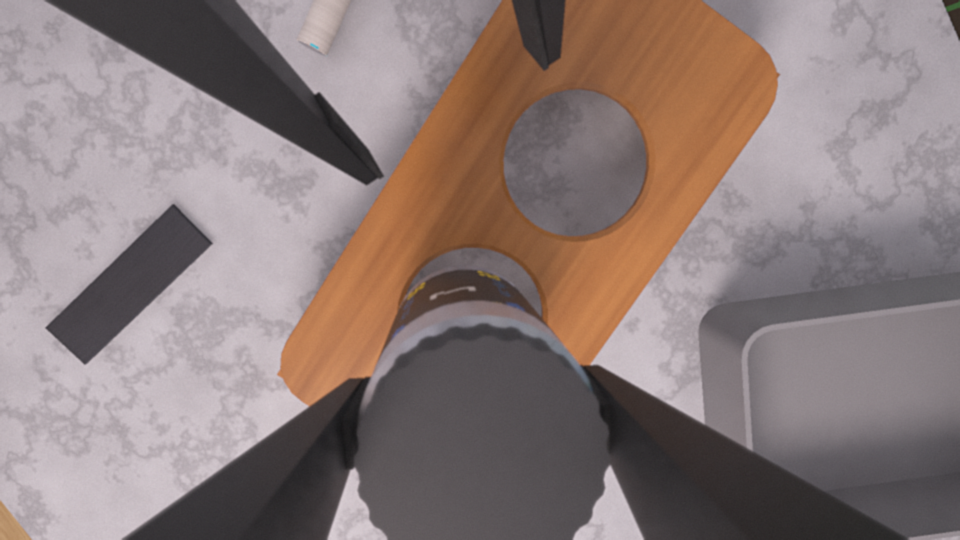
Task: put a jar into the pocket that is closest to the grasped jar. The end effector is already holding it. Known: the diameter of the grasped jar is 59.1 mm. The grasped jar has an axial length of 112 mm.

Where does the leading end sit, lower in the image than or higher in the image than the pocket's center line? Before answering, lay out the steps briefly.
Leading end at (464, 334), pocket at (472, 319)
Gap along the axis ≈ 2.9 mm
Pushed straight in, it lands at (464, 332)
Its miss has a component of 13.3 px toward the bottom of the picture
Scale that way ≈ 2.29 px/mm
Offset = 13.3 / 2.29 = 5.8 mm
Final answer: lower
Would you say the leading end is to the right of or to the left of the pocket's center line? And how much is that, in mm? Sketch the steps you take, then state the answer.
Leading end at (464, 334), pocket at (472, 319)
Gap along the axis ≈ 2.9 mm
Pushed straight in, it lands at (464, 332)
Its miss has a component of 8.5 px to the left
Scale that way ≈ 2.35 px/mm
Offset = 8.5 / 2.35 = 3.6 mm
Final answer: left, 3.6 mm
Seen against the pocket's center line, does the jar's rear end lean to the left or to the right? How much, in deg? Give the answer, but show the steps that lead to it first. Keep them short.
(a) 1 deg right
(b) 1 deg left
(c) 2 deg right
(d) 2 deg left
Leading end at (464, 334)
50 mm back along its center line: (470, 371)
If it were straight, that would be at (464, 373)
The difference has a component of 6.0 px to the right
At about 3.02 px/mm, that's 6.0 / 3.02 = 2.0 mm
Its rear end leans asin(2.0 / 50) = 2° that way, so its leading end points to the left
Final answer: c
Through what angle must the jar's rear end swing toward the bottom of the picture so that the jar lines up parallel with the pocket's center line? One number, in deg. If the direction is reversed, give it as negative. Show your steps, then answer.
Leading end at (464, 334)
50 mm back along its center line: (470, 371)
If it were straight, that would be at (464, 373)
The difference has a component of 2.2 px toward the top of the picture
At about 2.91 px/mm, that's 2.2 / 2.91 = 0.8 mm
Its rear end leans asin(0.8 / 50) = 1° that way, so its leading end points toward the bottom of the picture
Final answer: 1
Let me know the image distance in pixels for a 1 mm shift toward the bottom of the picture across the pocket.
2.3
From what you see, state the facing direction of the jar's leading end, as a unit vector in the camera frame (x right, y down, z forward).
[-0.07, -0.13, 0.99]
